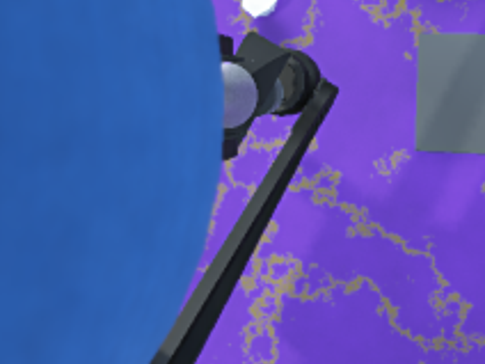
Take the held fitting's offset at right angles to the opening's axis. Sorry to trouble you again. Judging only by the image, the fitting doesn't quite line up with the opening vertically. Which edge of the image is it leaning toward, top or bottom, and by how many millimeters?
Bottom, 4 mm
